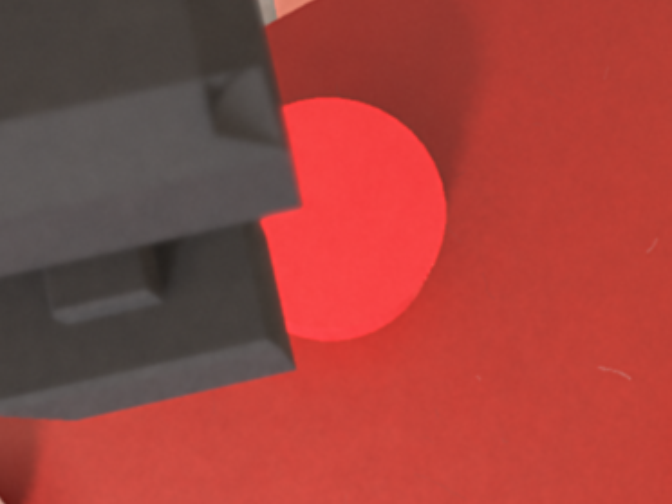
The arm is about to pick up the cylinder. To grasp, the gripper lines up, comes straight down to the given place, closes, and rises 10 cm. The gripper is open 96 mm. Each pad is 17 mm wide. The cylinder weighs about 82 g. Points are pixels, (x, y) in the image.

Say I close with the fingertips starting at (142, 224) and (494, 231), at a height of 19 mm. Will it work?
Yes.
